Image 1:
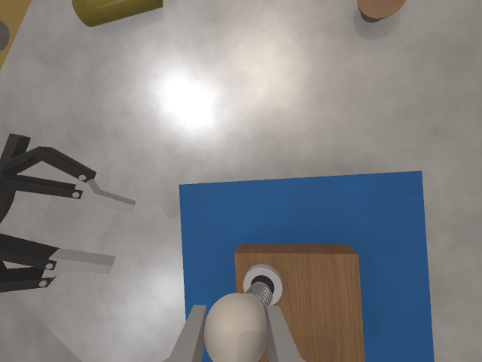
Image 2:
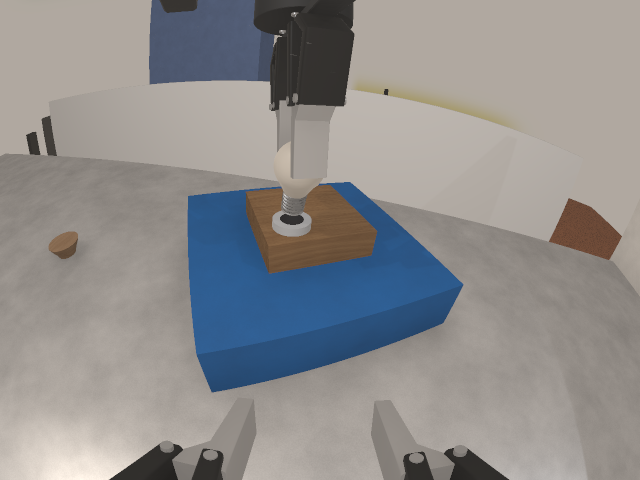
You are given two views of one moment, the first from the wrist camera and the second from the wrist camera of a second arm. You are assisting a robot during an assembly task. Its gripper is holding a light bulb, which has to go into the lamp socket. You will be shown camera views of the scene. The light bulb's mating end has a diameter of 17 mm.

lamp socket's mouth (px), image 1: [262, 287]
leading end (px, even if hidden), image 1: [261, 293]
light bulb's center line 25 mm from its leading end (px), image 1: [245, 315]
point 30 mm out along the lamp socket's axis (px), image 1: [258, 313]
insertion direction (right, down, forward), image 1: [0.19, 0.00, 0.98]
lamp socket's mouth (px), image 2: [291, 218]
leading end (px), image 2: [292, 208]
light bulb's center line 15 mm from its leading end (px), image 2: [295, 192]
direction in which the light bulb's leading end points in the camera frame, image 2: [-0.19, 0.65, 0.74]
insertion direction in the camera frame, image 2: [-0.10, 0.83, 0.55]
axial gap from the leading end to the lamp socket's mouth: 9 mm
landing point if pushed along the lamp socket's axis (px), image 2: [291, 218]
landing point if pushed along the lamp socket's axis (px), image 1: [262, 286]

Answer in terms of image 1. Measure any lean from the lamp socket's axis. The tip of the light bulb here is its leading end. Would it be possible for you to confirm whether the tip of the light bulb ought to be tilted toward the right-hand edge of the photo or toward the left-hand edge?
It ought to be tilted toward the left-hand edge.

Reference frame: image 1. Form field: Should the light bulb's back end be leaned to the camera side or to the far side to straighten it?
The back end should be leaned 3° to the camera side.
